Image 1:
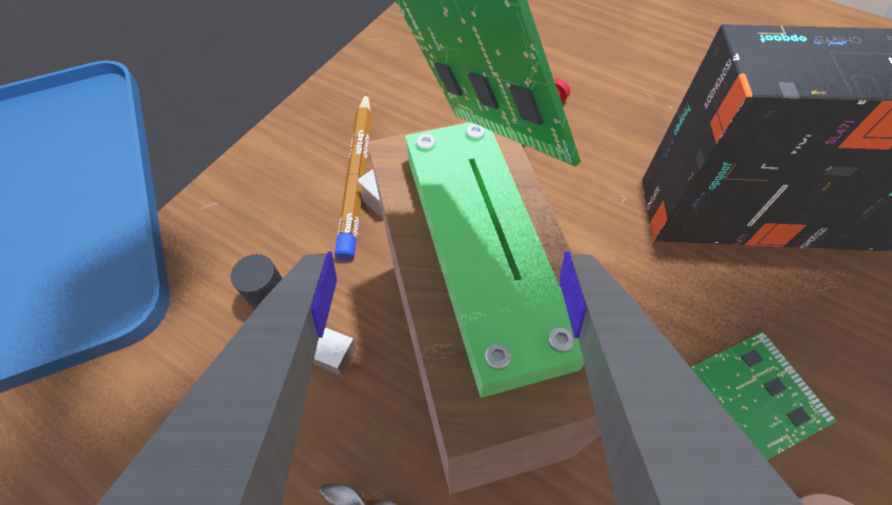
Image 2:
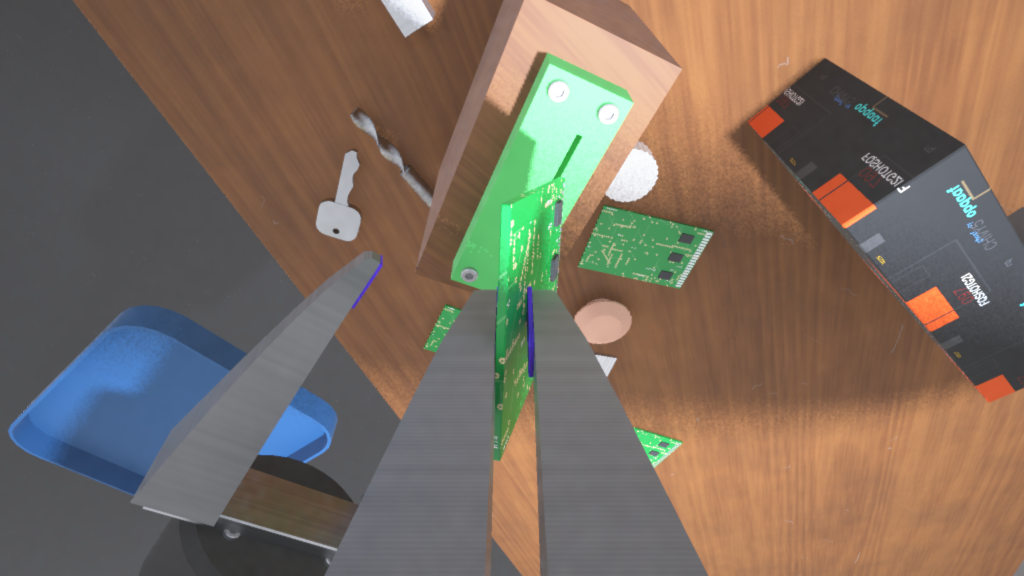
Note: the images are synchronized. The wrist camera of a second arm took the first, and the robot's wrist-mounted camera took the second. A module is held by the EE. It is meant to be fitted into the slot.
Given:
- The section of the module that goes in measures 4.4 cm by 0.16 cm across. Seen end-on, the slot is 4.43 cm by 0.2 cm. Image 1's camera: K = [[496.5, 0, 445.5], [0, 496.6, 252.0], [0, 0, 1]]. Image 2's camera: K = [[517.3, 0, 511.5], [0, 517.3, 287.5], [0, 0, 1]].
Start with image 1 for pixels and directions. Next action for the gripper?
Tilt the module's tail end 26° to the right and 7° nearer to the camera, pivoting on its tip. Twist it 24° clockwise, as seen from its tail end. Move the module 2 mm to the left and 1 mm further from the camera. Then push it straight in.
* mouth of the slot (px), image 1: (493, 214)
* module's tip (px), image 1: (510, 136)
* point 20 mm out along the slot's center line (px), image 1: (498, 169)
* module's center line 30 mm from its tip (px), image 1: (457, 17)
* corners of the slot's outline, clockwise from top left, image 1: (468, 159), (474, 157), (522, 278), (515, 280)
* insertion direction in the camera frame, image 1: [0.01, 0.51, 0.86]
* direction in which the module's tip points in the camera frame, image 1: [0.43, 0.60, 0.67]
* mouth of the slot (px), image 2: (547, 194)
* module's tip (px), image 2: (556, 256)
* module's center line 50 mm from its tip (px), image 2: (522, 308)
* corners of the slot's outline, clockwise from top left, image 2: (577, 133), (582, 136), (523, 246), (517, 244)
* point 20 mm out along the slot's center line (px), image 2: (551, 227)
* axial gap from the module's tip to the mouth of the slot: 33 mm
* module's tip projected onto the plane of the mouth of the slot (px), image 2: (550, 198)
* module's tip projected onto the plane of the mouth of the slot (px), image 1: (499, 216)
